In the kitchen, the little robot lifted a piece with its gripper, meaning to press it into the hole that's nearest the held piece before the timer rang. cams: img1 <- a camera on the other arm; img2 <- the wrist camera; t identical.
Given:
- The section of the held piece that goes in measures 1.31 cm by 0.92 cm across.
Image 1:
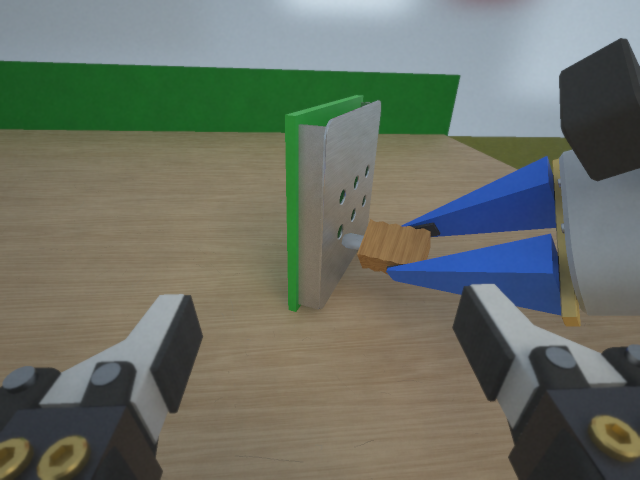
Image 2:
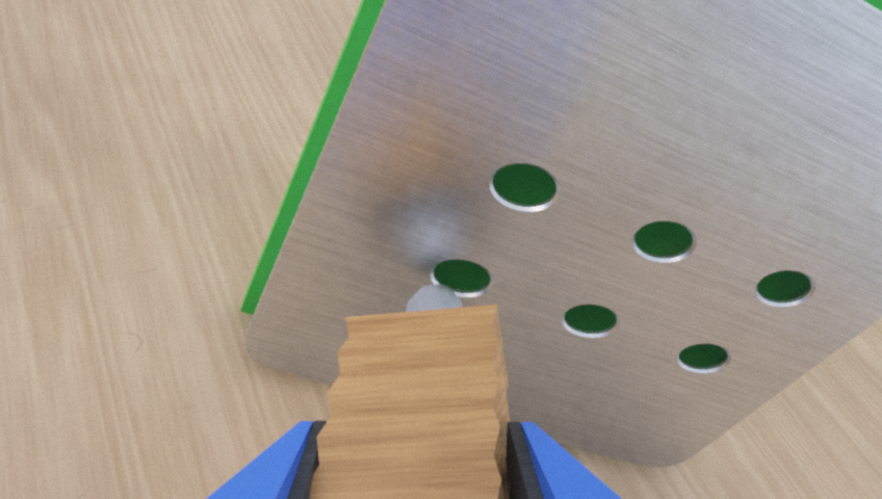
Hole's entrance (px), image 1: (340, 231)
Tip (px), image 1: (343, 239)
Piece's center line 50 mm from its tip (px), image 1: (405, 252)
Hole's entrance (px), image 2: (462, 278)
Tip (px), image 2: (435, 294)
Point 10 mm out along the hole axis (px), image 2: (463, 308)
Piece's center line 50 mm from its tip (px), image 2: (419, 474)
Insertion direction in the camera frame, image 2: [-0.02, -0.67, 0.74]
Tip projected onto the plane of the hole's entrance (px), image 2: (435, 279)
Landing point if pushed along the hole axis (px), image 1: (337, 238)
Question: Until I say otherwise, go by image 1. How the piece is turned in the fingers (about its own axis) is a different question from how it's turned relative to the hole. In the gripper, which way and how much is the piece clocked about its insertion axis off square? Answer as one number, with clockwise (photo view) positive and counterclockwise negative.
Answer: -11°
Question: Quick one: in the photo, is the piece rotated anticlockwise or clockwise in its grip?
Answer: It's rotated anticlockwise in its grip.
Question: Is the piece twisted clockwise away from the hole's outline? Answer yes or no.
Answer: No
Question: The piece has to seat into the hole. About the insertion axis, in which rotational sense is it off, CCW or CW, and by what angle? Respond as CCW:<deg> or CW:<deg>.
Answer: CCW:35
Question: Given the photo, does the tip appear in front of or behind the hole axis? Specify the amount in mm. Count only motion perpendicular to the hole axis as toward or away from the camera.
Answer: In front, 3.8 mm
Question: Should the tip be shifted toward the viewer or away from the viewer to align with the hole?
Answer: Away
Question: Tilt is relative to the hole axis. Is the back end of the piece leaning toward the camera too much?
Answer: Yes
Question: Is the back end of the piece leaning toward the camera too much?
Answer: Yes
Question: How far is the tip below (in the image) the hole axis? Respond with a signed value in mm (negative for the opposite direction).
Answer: 5.5
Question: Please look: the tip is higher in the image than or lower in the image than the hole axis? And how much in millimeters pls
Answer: Lower, 5.5 mm
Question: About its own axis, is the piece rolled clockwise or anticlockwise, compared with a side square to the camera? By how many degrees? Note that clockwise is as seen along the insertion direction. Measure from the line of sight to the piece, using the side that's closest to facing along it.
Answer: Hard to tell from this view: somewhere between 37° clockwise and 8° clockwise. I'd look again from closer, or from another side.
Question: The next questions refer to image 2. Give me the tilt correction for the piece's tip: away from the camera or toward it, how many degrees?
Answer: Toward the camera, 5°
